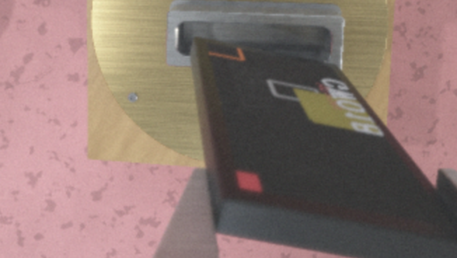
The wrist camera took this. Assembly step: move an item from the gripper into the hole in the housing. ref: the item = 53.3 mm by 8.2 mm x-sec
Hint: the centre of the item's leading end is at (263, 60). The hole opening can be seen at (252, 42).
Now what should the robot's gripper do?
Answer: Swing the item's back end 9° to the left and 9° toward the top of the picture, pivoting on its tip. Roll it 12° anticlockwise, as seen from its back end. Shift the item 4.2 mm to the left and 4.0 mm toward the top of the picture. Then guide it straight in.
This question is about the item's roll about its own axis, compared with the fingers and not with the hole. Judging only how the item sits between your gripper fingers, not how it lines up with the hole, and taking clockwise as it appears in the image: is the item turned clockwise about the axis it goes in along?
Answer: Yes
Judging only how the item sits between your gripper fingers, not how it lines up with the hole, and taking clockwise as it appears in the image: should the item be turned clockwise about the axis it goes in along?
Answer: No
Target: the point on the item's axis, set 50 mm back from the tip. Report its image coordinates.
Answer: (293, 123)
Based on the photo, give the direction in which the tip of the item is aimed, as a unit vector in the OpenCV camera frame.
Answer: [0.00, -0.28, 0.96]
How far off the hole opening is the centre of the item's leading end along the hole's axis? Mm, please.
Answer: Unclear from nearly end-on: roughly 5 to 30 mm. A side view would help.
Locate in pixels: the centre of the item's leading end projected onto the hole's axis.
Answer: (252, 49)
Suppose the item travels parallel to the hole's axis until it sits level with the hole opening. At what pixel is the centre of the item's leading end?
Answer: (263, 52)
